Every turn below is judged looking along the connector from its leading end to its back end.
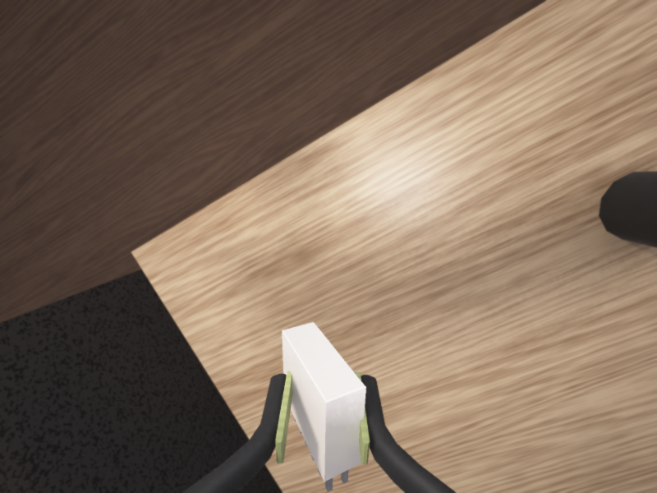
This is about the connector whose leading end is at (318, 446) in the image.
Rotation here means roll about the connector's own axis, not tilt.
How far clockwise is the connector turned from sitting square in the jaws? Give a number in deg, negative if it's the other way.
+27
